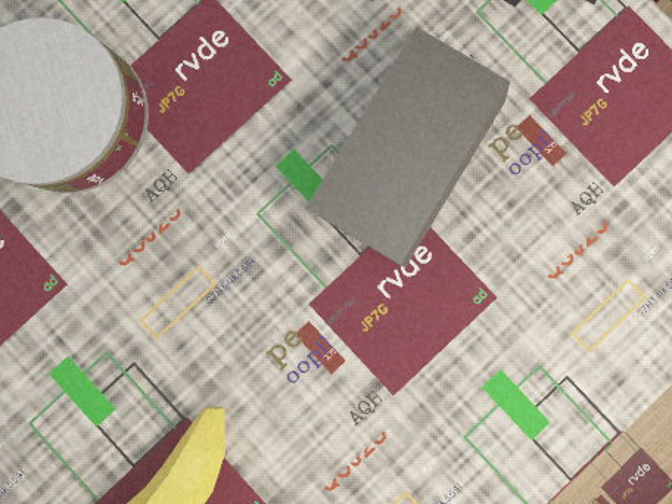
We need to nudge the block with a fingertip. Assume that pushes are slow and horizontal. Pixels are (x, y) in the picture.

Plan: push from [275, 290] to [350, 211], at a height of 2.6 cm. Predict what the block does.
It slides along with almost no turn.
